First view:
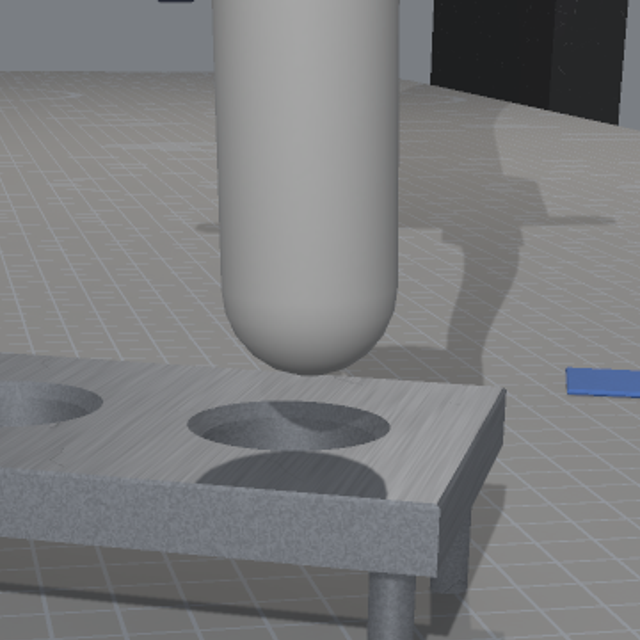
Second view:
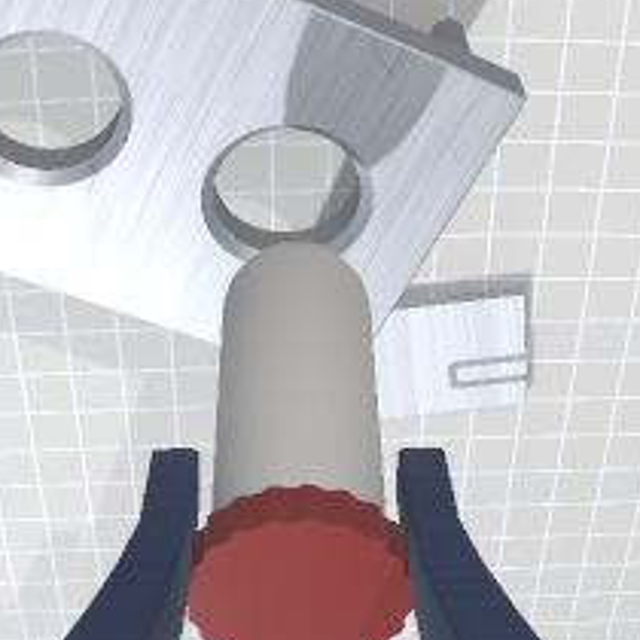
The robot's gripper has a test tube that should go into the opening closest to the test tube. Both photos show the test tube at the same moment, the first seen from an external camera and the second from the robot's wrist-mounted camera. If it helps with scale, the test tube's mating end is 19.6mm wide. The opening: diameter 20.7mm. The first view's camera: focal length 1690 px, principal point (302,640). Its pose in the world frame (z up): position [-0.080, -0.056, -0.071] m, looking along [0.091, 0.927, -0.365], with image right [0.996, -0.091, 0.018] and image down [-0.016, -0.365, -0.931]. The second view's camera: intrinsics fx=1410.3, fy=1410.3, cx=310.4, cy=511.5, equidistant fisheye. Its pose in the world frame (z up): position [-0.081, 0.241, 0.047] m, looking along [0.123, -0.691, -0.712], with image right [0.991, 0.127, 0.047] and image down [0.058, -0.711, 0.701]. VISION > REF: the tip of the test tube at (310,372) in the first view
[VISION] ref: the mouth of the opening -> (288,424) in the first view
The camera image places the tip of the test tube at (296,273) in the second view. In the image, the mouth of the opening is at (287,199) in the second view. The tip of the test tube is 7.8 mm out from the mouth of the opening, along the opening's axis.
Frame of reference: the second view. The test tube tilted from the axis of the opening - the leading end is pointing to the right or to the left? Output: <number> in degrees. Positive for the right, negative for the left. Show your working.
Leading end at (296,273)
50 mm back along its center line: (298,534)
If it were straight, that would be at (314,533)
The difference has a component of 15.7 px to the left
At about 9.05 px/mm, that's 15.7 / 9.05 = 1.7 mm
Its rear end leans asin(1.7 / 50) = 2° that way, so its leading end points to the right
Answer: 2

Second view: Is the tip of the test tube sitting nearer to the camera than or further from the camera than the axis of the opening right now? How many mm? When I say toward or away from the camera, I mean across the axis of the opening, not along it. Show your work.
The second view: leading end at (296,273), opening at (287,199)
The first view: leading end at (310,372), opening at (288,424)
Let g be the gap along the axis, d the offset away from the second view's camera, and s the offset to the right in the second view
s ≈ 0.5 mm
In the second view it looks 10.2 mm out along the axis: 0.53 g + 0.85 d = 10.2
In the first view it looks 5.9 mm out along the axis: 0.97 g - 0.24 d + 0.06 s = 5.9
Solving: g = 7.8 mm, d = 7.1 mm
Answer: 7.1 mm further
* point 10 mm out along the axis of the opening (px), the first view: (290,340)
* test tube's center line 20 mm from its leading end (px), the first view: (308,190)
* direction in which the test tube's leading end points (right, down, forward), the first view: [0.02, 0.93, 0.37]
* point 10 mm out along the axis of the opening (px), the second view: (290,239)
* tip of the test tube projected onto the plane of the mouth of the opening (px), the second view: (294,242)
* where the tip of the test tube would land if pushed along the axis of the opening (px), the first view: (309,439)

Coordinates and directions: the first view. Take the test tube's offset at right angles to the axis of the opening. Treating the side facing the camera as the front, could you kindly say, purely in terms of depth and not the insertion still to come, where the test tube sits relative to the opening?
In front of it
